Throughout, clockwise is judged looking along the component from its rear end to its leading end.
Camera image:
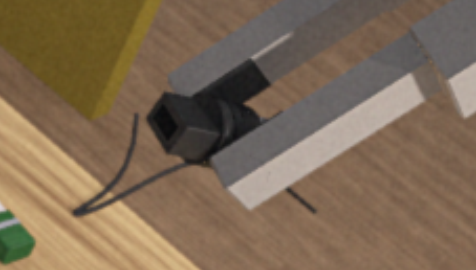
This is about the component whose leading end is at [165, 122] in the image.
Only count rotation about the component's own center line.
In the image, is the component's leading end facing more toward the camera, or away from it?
toward
